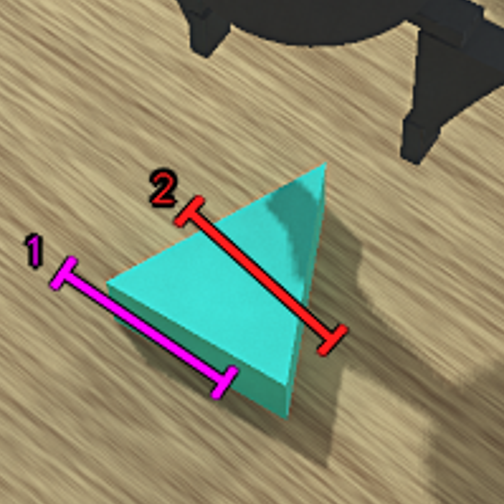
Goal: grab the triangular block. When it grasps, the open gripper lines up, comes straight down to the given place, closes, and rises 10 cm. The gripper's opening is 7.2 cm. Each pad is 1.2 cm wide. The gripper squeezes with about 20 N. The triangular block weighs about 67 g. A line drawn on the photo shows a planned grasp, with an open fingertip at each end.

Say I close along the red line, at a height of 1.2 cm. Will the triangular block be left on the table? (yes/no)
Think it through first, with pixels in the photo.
Open fingertips: (189, 211) and (332, 340)
Way in: clear.
The fingers overlap it by 1.3 cm from their tips.
Width at the pads: 4.5 cm
Once gripped, the pads press on it about 25° from head-on.
Weight: about 67 g
Center of mass: (241, 293), 1.0 cm horizontally from the middle of where it's gripped
The pads can hold that.
Answer: no
